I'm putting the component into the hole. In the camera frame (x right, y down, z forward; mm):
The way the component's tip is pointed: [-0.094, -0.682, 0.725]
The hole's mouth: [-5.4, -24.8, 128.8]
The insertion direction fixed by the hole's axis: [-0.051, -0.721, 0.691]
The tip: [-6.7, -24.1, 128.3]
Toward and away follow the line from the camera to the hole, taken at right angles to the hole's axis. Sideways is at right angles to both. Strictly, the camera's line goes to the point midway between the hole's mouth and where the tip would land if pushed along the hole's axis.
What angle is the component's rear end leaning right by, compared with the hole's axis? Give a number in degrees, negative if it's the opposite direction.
2

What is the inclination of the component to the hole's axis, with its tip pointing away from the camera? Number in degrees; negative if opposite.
3

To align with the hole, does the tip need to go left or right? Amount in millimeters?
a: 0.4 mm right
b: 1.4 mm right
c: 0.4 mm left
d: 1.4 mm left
b
